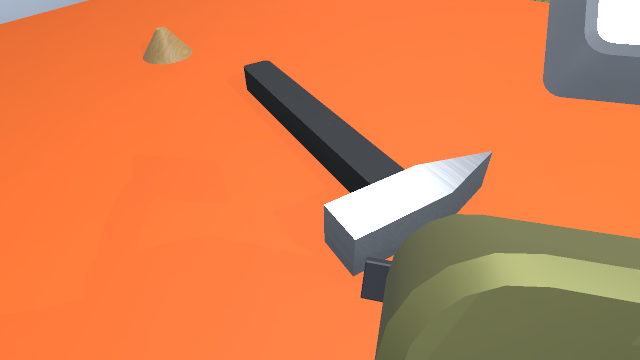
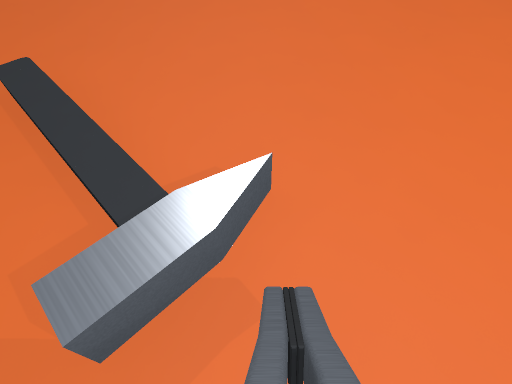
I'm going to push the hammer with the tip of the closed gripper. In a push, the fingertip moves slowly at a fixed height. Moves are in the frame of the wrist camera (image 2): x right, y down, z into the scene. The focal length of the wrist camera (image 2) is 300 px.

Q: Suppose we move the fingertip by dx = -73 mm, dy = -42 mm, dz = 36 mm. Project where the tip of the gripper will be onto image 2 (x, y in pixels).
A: (137, 195)

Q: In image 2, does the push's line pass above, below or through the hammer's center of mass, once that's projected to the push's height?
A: Above it

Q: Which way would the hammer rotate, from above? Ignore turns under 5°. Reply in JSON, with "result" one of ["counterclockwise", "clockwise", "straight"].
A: {"result": "counterclockwise"}

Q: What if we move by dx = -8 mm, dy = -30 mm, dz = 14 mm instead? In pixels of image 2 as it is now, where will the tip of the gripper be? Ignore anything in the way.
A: (266, 224)

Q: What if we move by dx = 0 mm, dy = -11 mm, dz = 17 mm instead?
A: (283, 265)

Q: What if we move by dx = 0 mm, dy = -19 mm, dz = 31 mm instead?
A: (281, 242)

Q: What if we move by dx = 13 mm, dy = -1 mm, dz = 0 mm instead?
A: (322, 303)

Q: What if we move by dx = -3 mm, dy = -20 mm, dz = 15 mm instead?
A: (276, 246)

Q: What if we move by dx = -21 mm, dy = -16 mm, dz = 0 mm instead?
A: (233, 263)
